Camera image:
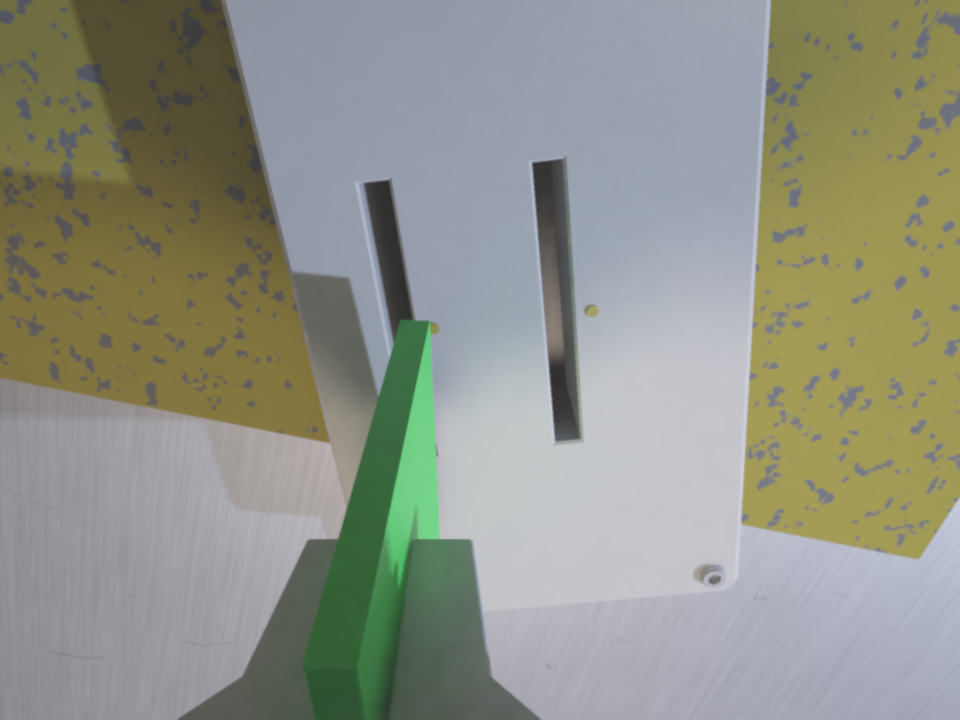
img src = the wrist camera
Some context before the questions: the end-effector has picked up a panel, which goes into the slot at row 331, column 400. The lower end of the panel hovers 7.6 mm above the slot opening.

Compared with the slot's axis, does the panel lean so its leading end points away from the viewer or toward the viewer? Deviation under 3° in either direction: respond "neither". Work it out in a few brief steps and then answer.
Leading end at (422, 447)
30 mm back along its center line: (397, 594)
If it were straight, that would be at (405, 573)
The difference has a component of 23.3 px away from the viewer
At about 5.87 px/mm, that's 23.3 / 5.87 = 4.0 mm
Its rear end leans asin(4.0 / 30) = 8° that way, so its leading end points toward the viewer
Final answer: toward
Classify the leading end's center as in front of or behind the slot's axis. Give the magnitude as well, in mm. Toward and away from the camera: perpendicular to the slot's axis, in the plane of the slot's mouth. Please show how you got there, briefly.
Leading end at (422, 447), slot at (400, 331)
Gap along the axis ≈ 7.6 mm
Pushed straight in, it lands at (426, 424)
Its miss has a component of 86.6 px away from the viewer
Scale that way ≈ 5.11 px/mm
Offset = 86.6 / 5.11 = 16.9 mm
Final answer: 16.9 mm behind
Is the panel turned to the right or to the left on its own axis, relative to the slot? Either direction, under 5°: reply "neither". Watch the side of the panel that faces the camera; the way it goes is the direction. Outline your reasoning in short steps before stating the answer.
Across its leading end, its midline runs from (410, 447) to (435, 448)
Matched to the slot, that would run from (410, 448) to (435, 446)
So it's rolled about 7° to the right
Final answer: right
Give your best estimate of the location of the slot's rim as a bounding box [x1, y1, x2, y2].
[358, 180, 435, 457]
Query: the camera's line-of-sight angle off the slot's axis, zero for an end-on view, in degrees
24
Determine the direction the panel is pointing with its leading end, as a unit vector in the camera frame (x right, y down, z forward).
[0.04, -0.53, 0.85]
